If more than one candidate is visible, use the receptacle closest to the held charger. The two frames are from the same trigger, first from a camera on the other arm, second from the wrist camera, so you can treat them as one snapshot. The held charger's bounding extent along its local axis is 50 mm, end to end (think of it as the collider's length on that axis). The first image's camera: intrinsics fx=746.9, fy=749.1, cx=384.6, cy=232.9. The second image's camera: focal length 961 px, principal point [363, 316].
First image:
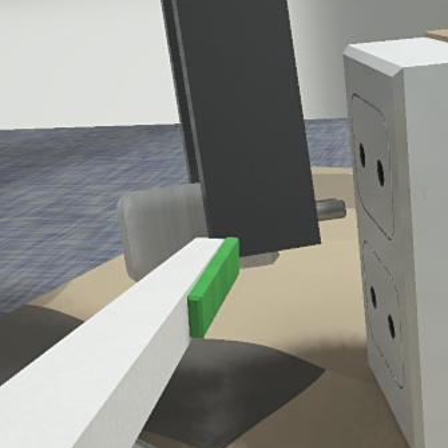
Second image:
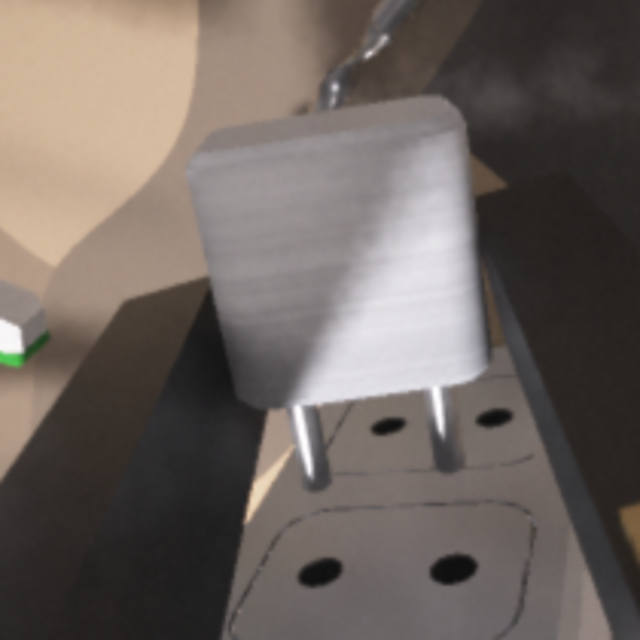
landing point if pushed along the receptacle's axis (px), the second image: [396, 527]

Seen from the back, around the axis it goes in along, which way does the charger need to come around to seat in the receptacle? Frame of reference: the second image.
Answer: Clockwise

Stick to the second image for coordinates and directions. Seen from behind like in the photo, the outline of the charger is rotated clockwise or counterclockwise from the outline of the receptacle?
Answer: counterclockwise

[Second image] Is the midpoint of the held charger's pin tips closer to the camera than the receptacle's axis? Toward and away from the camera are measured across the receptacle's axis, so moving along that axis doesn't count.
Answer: no
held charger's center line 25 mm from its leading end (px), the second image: [355, 313]
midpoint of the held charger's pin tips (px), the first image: [341, 207]
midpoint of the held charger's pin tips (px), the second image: [383, 476]

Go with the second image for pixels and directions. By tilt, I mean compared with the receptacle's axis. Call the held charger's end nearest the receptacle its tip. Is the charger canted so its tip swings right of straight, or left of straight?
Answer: Left

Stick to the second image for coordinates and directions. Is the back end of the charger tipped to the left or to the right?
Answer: right
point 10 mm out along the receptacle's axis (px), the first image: [331, 169]
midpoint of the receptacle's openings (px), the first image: [371, 163]
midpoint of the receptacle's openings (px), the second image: [385, 570]
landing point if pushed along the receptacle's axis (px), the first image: [374, 202]
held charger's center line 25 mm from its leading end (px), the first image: [240, 221]
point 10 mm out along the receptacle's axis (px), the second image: [368, 508]

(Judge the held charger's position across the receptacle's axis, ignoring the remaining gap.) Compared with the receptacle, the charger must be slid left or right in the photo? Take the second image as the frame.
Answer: Left

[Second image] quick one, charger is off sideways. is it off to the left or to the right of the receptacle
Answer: to the right
